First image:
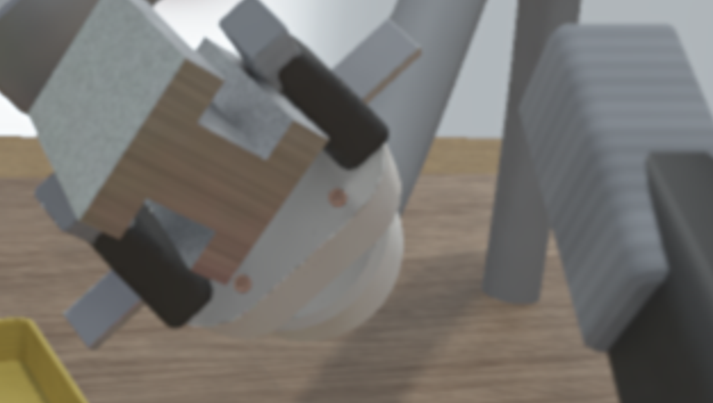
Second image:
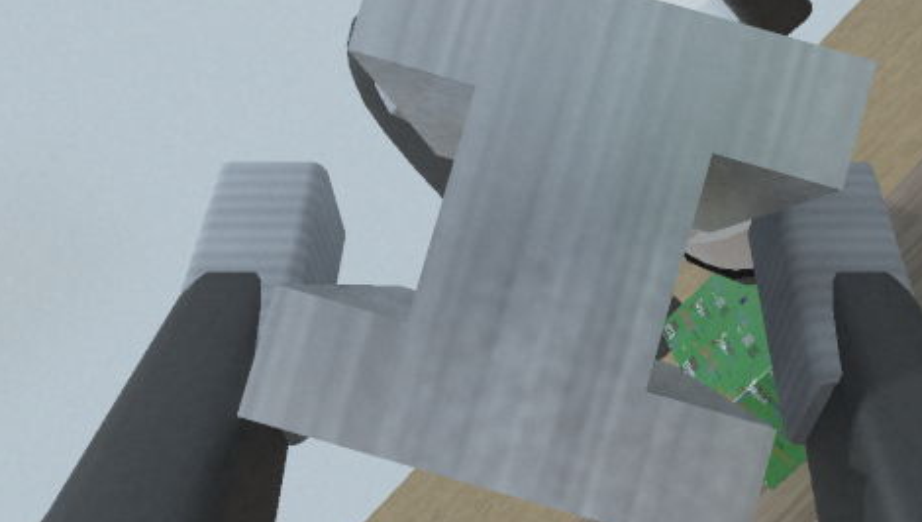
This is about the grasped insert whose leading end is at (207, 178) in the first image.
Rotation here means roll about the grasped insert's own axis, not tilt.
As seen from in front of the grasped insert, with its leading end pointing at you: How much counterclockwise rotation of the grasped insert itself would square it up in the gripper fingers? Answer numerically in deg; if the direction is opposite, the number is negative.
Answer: -16

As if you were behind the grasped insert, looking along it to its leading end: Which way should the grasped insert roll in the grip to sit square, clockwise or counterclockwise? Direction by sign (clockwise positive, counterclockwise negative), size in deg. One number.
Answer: -16
